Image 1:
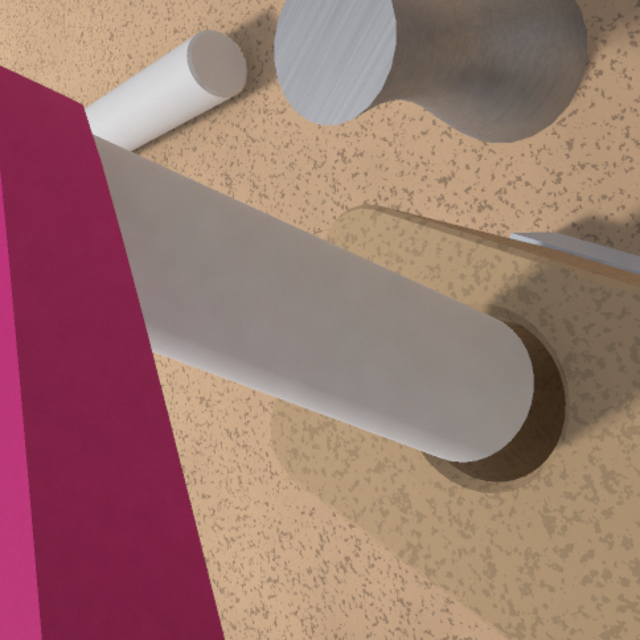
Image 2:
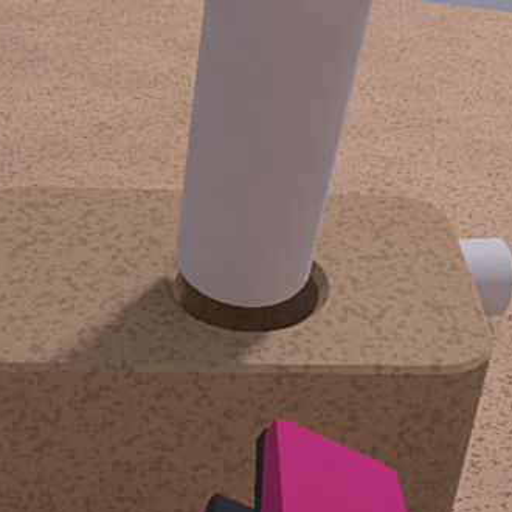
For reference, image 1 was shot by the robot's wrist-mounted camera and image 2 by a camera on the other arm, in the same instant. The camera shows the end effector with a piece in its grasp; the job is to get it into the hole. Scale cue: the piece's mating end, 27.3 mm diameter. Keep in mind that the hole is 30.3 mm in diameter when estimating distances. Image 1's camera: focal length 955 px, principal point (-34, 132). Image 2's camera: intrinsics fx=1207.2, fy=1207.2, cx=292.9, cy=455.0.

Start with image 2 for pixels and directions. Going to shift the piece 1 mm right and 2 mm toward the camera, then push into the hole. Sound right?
No. That move goes the wrong way. Tilt the piece's back end 4° left and 9° away from the camera, pivoting on its tip. Shift the piece 1 mm right and 2 mm away from the camera. Then push it straight in.
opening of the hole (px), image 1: (478, 395)
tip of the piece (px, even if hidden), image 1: (465, 386)
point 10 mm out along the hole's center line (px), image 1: (441, 389)
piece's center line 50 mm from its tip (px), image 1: (259, 301)
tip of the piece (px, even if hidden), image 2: (242, 261)
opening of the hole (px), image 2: (247, 281)
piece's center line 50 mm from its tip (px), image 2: (280, 45)
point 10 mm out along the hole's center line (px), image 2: (250, 240)
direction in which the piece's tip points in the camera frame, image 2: [-0.16, 0.61, 0.78]
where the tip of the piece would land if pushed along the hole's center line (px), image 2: (240, 286)
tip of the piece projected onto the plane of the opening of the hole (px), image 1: (487, 390)
